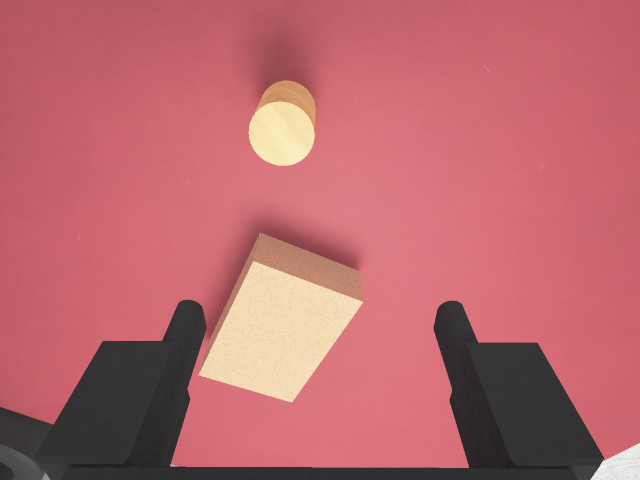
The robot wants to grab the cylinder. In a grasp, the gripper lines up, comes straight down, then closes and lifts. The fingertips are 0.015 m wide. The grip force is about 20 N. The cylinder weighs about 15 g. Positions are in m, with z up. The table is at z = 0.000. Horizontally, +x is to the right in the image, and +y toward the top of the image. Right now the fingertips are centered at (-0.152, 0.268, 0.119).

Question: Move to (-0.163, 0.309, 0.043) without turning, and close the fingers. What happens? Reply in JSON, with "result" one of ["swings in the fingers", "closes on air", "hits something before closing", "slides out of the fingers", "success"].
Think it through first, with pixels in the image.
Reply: Open fingertips: (209, 108) and (382, 109)
Their height above the table: 0.043 m
Way in: clear.
Between the pads: nothing. They close 0.005 m short of it.
Answer: {"result": "closes on air"}

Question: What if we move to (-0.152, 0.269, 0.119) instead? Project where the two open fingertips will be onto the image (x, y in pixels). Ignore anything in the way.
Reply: (205, 312) and (434, 312)

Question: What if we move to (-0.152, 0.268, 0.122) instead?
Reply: (203, 322) and (436, 323)
